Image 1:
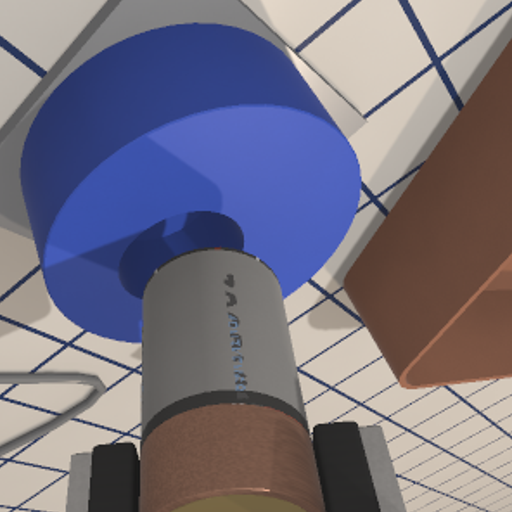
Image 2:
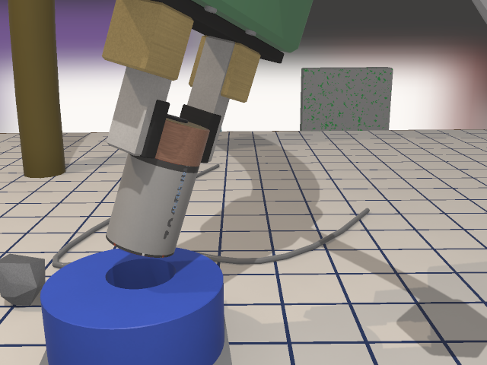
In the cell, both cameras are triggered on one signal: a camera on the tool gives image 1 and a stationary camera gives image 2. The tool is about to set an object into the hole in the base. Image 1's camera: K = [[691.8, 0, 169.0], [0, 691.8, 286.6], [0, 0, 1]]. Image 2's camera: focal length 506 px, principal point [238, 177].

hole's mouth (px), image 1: [182, 259]
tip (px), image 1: [211, 299]
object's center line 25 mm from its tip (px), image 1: [219, 380]
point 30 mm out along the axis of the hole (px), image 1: [221, 354]
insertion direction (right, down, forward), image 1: [-0.29, -0.75, 0.59]
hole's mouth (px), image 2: [141, 272]
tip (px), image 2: [140, 244]
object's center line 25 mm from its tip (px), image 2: [154, 194]
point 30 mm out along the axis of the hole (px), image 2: [137, 214]
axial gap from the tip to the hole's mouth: 17 mm
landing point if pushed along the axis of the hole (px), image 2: [142, 276]
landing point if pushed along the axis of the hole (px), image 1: [190, 249]

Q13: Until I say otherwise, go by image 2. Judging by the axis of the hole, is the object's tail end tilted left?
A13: no

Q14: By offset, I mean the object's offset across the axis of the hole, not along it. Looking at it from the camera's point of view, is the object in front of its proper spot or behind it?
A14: front

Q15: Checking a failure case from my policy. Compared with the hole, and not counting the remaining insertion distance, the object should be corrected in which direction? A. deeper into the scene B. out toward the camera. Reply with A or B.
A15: A

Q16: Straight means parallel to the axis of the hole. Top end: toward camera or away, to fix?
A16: toward

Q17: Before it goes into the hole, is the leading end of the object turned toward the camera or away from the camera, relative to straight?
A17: toward
